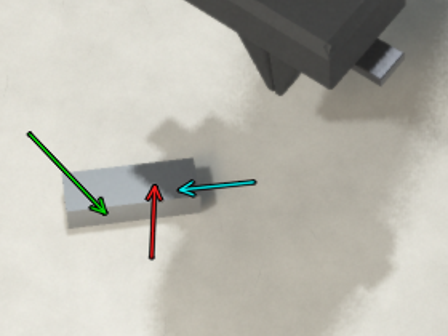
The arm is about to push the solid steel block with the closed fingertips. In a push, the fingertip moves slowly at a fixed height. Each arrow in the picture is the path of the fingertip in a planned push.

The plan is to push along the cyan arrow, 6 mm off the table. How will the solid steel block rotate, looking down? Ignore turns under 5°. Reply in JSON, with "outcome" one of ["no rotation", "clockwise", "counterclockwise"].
{"outcome": "no rotation"}
